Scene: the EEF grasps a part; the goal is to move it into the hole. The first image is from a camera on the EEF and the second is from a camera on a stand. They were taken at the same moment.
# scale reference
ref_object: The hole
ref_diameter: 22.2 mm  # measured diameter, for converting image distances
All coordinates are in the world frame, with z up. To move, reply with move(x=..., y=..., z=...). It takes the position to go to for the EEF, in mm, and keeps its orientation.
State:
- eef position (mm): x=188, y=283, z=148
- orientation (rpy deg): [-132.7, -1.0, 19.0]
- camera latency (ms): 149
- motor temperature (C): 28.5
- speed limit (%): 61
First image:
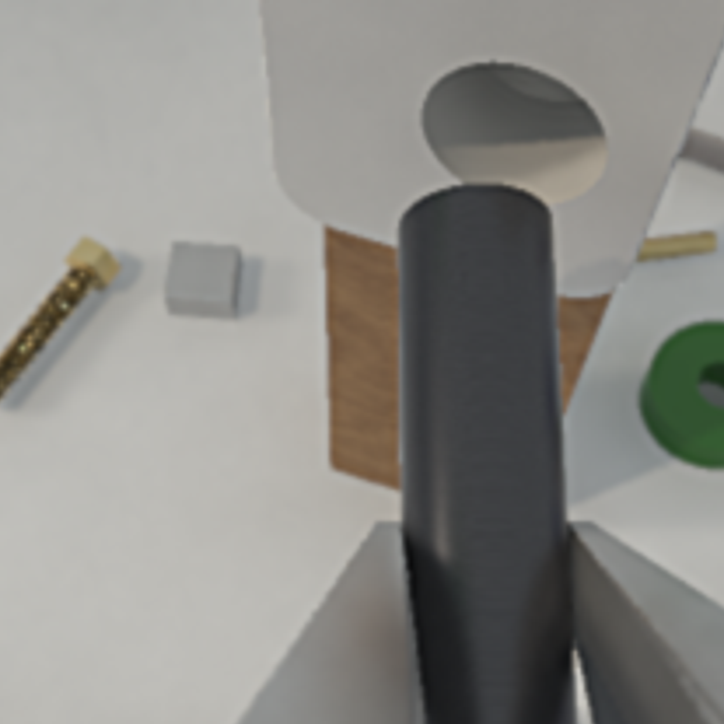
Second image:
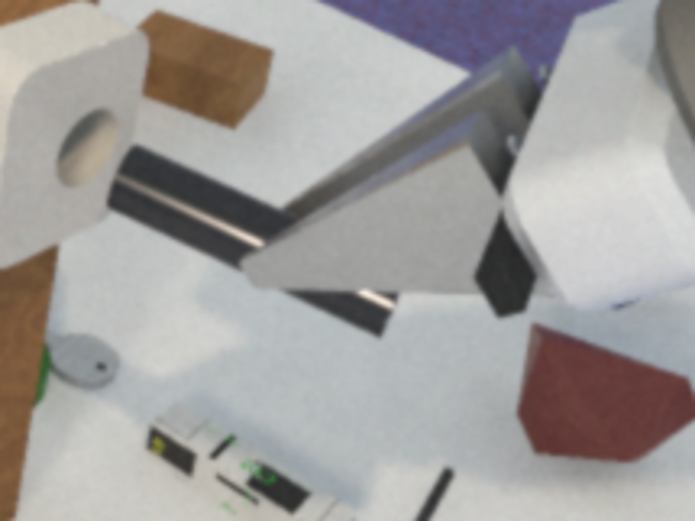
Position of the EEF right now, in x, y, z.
x=188, y=283, z=148

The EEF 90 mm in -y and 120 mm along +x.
move(x=308, y=193, z=148)
